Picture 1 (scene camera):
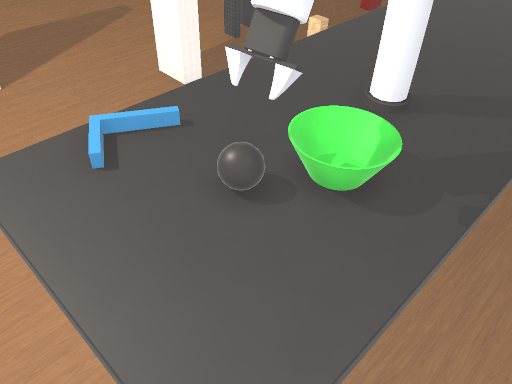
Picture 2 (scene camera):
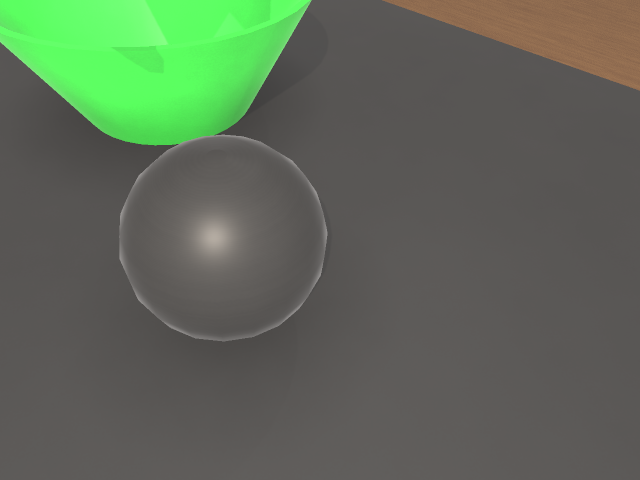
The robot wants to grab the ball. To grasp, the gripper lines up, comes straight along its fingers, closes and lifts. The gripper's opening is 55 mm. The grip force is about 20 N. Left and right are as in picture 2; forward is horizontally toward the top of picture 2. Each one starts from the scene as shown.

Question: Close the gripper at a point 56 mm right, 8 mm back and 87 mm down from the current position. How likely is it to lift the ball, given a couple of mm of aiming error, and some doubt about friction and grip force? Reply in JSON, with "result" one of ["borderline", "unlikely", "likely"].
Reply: {"result": "unlikely"}

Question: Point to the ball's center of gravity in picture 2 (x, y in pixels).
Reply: (225, 238)

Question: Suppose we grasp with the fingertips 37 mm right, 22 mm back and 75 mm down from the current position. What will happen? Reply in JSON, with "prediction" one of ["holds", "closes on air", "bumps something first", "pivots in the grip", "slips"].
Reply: {"prediction": "slips"}

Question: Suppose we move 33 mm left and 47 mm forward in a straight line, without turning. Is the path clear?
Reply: Yes

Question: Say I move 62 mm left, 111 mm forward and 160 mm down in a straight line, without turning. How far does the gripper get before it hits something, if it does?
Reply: About 136 mm
